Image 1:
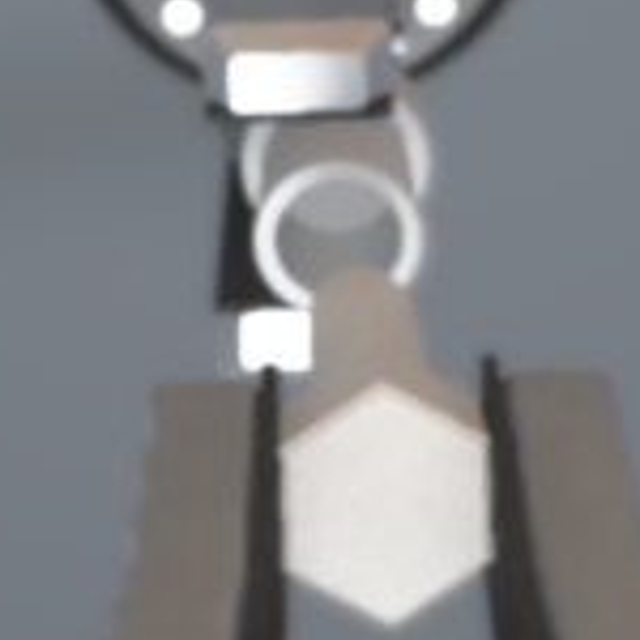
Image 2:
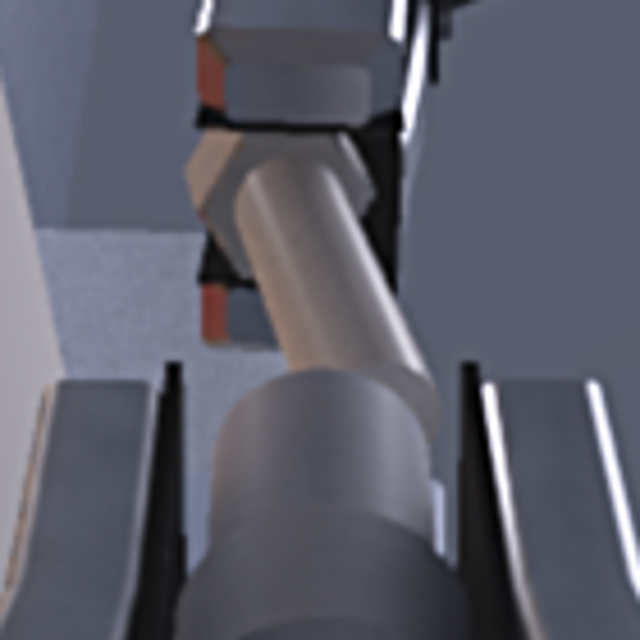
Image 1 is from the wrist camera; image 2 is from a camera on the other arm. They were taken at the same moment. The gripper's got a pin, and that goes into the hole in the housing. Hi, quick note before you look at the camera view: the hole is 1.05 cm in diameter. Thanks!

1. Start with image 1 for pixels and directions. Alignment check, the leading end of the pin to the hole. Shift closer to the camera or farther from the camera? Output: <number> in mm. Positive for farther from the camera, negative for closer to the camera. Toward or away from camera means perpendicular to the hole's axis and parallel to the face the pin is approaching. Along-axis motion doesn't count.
-4
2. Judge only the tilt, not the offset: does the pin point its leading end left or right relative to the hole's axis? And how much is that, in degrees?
Left, 1°
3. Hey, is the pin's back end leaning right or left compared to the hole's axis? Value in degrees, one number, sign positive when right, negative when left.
1
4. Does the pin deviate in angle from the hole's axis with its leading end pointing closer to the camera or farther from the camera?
Farther
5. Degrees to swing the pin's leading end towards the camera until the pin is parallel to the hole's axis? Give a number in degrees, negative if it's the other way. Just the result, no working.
12
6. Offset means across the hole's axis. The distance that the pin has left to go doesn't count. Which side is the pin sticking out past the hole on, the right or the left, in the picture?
right
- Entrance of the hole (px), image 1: (338, 239)
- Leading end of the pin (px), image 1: (360, 321)
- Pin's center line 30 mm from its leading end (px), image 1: (381, 468)
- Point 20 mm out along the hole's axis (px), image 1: (343, 371)
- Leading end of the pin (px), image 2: (378, 421)
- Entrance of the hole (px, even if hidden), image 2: (320, 463)
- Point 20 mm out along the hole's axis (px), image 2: (317, 281)
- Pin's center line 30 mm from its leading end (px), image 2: (284, 195)
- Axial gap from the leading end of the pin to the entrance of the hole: 6 mm
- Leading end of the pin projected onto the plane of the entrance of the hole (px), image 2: (382, 484)
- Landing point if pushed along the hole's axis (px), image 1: (358, 282)
